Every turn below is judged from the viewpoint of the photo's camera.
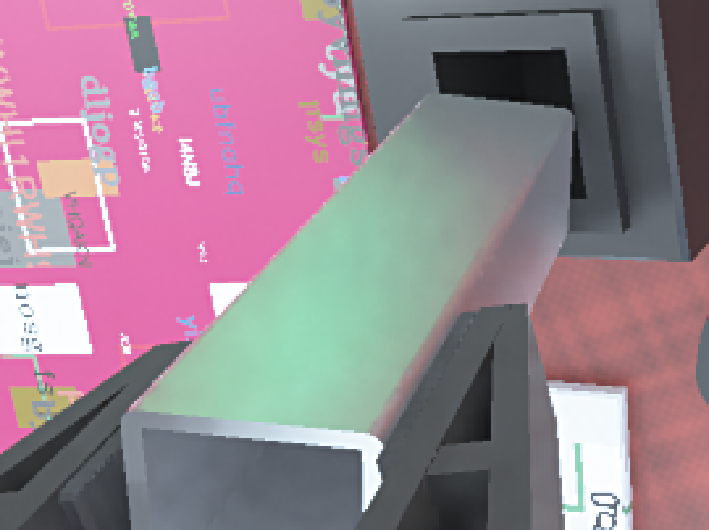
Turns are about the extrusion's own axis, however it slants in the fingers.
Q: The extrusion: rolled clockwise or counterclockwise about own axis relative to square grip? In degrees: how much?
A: Clockwise, 15°
